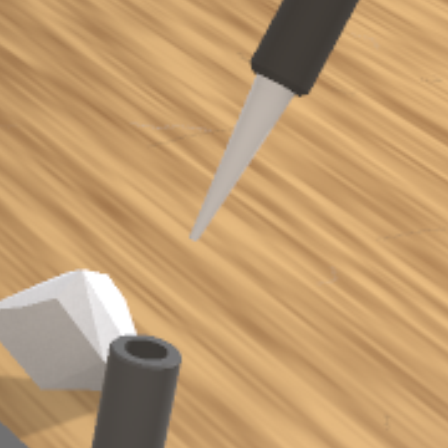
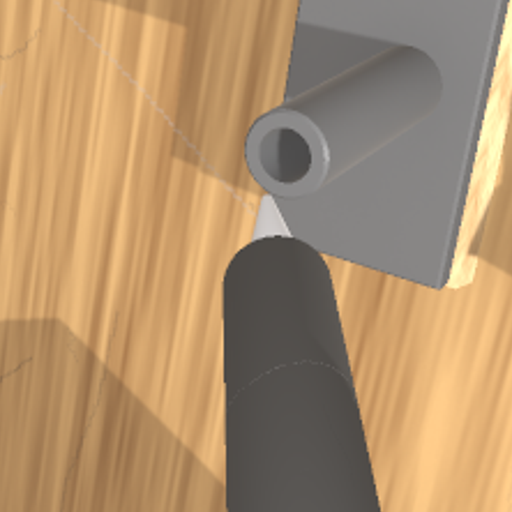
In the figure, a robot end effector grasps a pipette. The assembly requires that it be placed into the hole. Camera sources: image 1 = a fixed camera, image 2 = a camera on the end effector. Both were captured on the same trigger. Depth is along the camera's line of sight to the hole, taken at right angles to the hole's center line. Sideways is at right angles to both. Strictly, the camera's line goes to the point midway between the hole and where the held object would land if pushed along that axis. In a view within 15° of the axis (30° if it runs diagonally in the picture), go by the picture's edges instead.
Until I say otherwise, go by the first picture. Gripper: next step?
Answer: Swing the pipette's back end 17° left and 21° towards the camera, pivoting on its tip. Move the pipette 0.0037 m left and 0.0041 m towards the camera. Then push it straight in.
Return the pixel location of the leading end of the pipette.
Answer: [192, 239]
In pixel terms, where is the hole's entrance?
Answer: [146, 349]
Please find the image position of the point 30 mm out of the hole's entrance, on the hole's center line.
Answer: [181, 158]
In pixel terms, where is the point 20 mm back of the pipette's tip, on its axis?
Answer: [258, 116]
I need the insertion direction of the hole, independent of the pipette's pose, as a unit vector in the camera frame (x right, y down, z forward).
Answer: [-0.17, 0.89, 0.43]
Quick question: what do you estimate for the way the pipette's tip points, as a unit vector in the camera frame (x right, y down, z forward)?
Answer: [-0.47, 0.88, 0.07]
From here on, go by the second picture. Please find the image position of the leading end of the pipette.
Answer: [267, 200]
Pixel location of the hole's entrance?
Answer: [284, 155]
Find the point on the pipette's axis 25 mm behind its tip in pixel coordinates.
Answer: [276, 282]
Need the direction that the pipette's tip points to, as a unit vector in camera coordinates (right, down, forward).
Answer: [0.00, -0.35, 0.94]
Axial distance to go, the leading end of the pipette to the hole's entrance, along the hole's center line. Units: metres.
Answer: 0.0166 m
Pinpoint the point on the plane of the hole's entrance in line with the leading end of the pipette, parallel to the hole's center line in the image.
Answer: [329, 160]
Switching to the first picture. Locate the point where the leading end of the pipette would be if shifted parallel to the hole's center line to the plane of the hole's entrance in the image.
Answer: [173, 342]
